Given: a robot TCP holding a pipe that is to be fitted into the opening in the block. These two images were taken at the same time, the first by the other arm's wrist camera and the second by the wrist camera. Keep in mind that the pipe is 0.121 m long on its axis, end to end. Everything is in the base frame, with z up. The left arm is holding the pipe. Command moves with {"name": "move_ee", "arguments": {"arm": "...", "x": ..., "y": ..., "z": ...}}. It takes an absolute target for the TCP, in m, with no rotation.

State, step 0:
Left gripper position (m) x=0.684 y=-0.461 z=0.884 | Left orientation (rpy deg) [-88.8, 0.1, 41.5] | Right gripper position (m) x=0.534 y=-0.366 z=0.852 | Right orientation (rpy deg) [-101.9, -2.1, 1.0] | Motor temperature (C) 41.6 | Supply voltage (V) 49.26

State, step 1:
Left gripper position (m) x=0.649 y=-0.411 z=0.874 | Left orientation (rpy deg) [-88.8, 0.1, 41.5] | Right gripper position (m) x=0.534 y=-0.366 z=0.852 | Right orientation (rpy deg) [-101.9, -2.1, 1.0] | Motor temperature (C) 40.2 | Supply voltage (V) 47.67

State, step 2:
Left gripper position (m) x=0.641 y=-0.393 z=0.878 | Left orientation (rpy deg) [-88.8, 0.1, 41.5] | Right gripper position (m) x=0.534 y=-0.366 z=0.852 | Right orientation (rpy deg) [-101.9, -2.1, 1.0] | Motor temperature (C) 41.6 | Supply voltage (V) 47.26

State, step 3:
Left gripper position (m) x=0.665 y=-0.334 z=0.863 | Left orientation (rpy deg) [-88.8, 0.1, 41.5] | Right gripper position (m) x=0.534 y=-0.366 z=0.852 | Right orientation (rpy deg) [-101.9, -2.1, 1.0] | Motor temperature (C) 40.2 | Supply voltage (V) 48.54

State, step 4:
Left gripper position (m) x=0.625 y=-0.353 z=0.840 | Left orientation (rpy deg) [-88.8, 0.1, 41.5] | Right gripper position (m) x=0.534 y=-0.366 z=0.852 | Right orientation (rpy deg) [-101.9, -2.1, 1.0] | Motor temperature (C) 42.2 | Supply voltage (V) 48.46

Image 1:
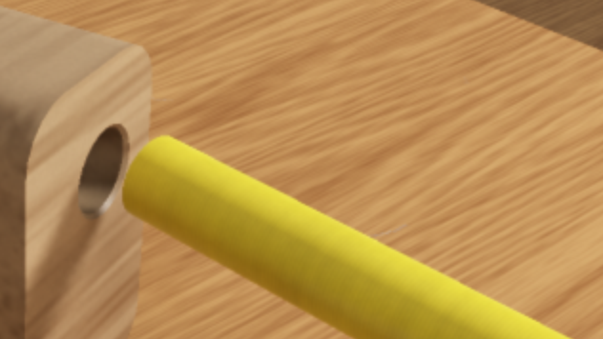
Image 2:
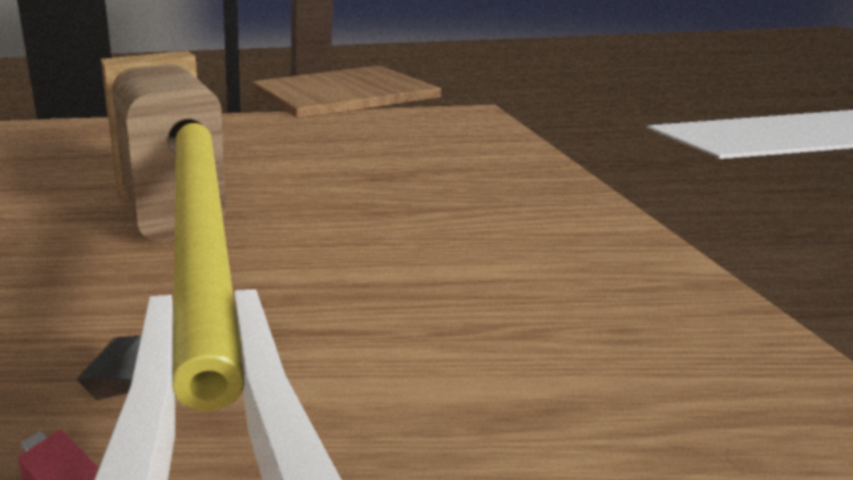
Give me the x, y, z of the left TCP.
x=0.625 y=-0.353 z=0.840
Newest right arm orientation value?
[-101.9, -2.1, 1.0]
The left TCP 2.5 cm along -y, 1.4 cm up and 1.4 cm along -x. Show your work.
Now at x=0.625 y=-0.353 z=0.840
Move by x=-0.014 y=-0.025 z=0.014
x: 0.625 - 0.014 = 0.611
y: -0.353 - 0.025 = -0.378
z: 0.840 + 0.014 = 0.854
=> {"name": "move_ee", "arguments": {"arm": "left", "x": 0.611, "y": -0.378, "z": 0.854}}
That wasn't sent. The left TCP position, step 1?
x=0.649 y=-0.411 z=0.874
